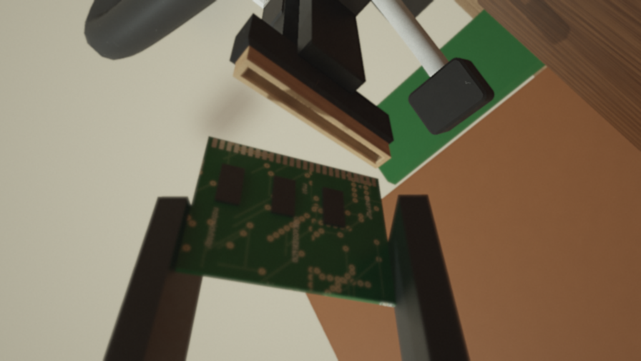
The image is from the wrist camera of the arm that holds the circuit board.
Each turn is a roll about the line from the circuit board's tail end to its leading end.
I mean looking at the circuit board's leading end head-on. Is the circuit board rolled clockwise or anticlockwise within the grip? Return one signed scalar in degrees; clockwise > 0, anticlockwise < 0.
-20
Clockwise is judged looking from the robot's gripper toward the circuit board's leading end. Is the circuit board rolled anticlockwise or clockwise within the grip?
clockwise
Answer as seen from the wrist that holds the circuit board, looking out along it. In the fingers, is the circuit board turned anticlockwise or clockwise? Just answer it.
clockwise
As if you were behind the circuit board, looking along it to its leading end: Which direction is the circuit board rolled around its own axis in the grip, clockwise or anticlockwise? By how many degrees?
clockwise, 20°
